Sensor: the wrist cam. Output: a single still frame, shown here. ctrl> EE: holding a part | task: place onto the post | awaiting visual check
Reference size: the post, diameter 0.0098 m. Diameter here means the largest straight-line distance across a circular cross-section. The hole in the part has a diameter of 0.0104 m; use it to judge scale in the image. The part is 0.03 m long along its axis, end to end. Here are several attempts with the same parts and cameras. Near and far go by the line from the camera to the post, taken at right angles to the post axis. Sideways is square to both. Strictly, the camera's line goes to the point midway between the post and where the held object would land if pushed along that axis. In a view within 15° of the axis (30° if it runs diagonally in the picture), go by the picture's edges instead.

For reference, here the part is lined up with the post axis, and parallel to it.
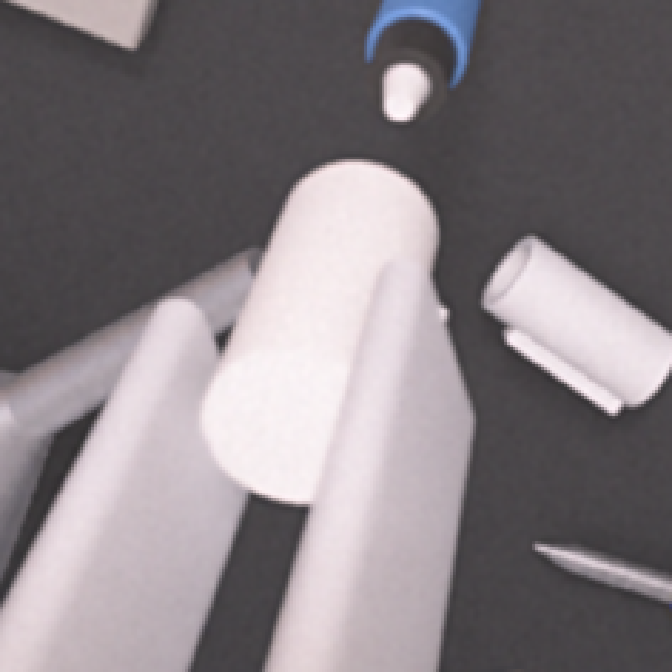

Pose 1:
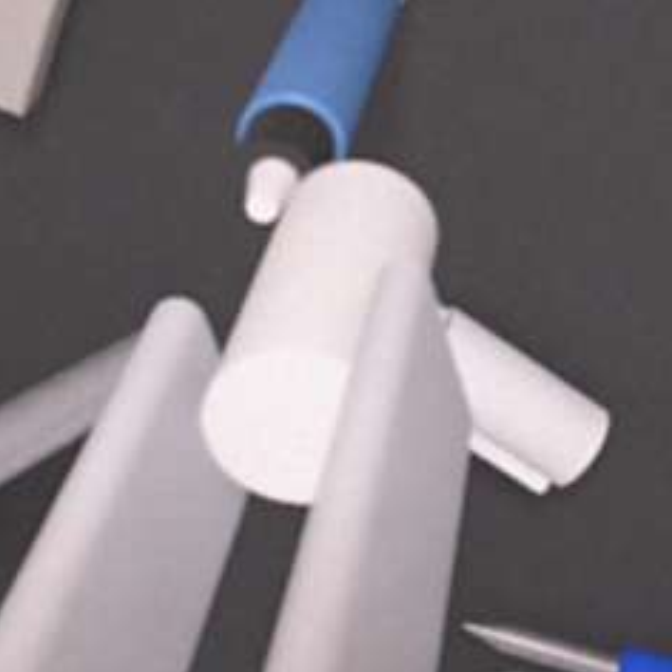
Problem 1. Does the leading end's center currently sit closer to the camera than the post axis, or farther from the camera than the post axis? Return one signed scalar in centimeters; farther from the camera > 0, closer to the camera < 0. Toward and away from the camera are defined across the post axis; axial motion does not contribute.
-0.71
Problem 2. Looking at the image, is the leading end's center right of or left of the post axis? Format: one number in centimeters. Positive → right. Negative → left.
0.91
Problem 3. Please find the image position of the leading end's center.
(360, 229)
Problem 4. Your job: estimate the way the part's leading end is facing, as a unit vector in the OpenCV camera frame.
[0.00, -0.48, 0.88]
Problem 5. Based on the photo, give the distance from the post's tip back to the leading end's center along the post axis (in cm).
0.94 cm

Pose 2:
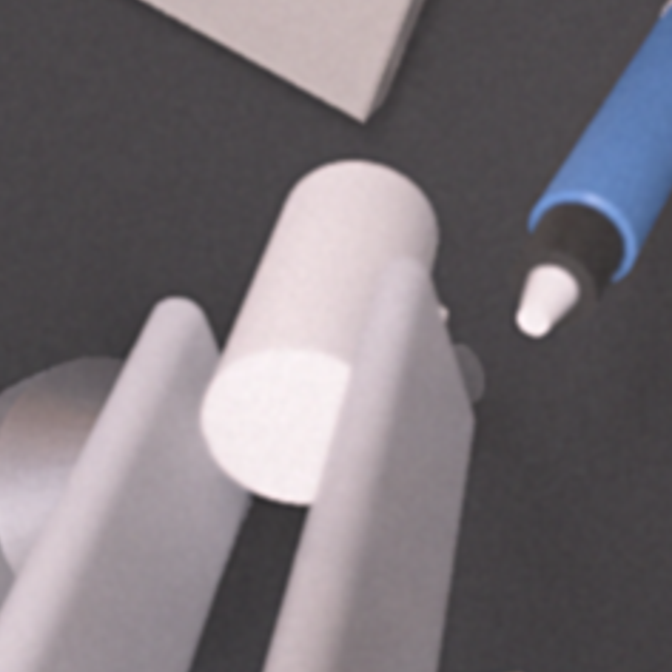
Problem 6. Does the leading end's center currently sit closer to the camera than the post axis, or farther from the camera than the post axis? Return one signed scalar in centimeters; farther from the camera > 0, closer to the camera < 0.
-0.02
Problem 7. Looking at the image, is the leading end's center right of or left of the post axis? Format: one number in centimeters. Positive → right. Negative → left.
-1.77
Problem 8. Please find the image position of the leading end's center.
(360, 229)
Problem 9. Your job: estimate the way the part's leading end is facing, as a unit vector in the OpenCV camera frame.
[0.00, -0.48, 0.88]
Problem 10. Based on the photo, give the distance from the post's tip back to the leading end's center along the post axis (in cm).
0.33 cm

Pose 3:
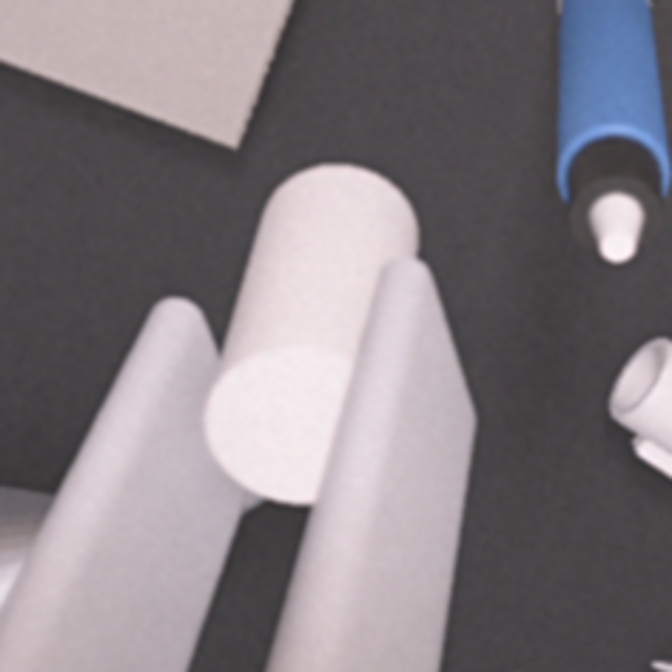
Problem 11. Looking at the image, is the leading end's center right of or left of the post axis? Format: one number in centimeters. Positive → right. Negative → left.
-2.51
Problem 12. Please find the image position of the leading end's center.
(340, 233)
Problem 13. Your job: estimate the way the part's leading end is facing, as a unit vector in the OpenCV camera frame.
[-0.07, -0.46, 0.88]
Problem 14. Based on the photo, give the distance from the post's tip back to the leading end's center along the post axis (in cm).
0.04 cm

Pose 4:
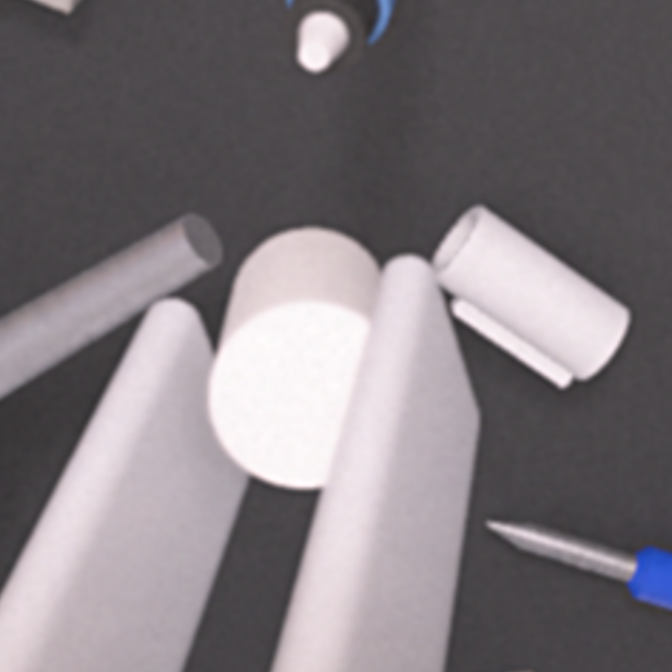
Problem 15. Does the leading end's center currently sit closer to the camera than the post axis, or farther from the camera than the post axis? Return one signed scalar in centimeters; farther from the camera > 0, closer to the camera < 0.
1.08
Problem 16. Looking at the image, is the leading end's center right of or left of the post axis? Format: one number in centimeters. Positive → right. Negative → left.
0.84
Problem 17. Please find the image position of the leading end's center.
(310, 303)
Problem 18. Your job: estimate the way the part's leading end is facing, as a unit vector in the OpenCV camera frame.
[-0.20, -0.17, 0.97]
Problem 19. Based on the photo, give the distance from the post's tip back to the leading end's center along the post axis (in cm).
2.63 cm

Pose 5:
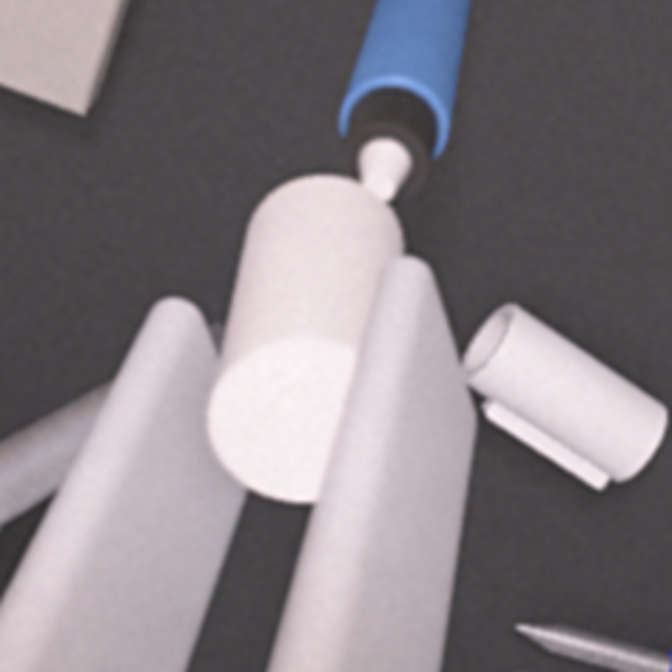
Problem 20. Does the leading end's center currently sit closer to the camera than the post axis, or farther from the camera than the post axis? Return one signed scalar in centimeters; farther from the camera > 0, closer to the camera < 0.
0.18
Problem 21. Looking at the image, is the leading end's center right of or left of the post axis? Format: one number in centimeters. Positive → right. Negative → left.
-0.33
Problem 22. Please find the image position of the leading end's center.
(325, 245)
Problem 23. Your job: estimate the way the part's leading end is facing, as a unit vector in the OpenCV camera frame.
[-0.13, -0.41, 0.90]
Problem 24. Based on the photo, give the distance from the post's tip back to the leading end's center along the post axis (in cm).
1.02 cm

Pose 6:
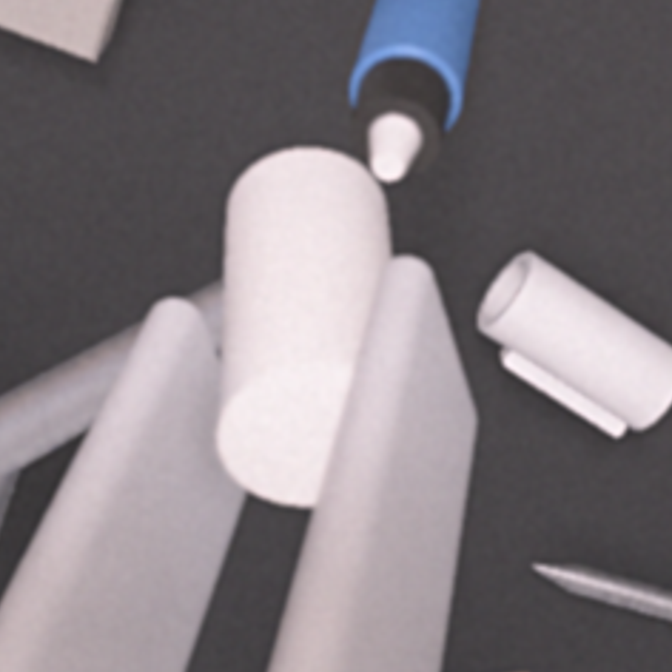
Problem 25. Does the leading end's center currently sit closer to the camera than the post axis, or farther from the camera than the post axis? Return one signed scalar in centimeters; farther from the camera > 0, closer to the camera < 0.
0.21
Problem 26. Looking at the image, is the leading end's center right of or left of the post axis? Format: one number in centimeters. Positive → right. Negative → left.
-0.58
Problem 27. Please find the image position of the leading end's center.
(307, 213)
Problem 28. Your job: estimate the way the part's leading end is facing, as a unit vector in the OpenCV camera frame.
[-0.19, -0.55, 0.82]
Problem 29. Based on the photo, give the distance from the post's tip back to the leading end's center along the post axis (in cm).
0.82 cm

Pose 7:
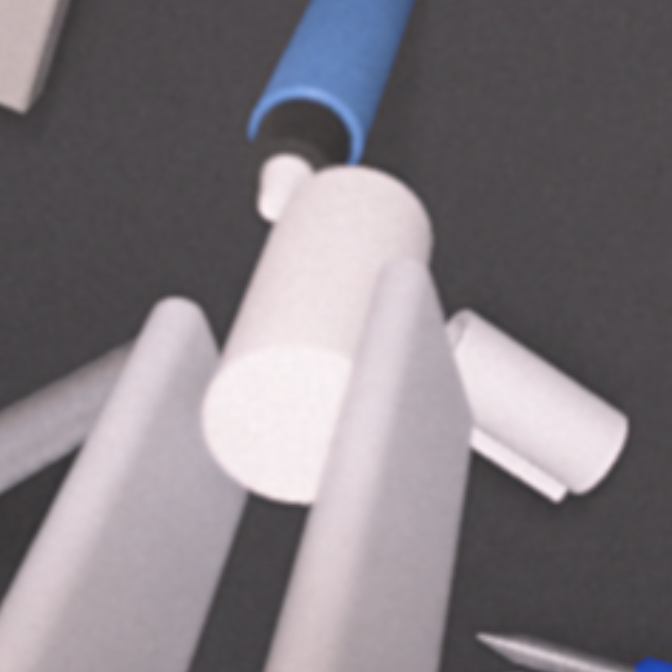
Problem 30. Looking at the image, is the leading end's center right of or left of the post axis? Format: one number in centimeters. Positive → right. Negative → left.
0.75
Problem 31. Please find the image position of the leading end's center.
(354, 235)
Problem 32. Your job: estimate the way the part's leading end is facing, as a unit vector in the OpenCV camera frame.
[-0.02, -0.45, 0.89]
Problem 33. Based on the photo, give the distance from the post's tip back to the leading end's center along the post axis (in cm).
0.35 cm
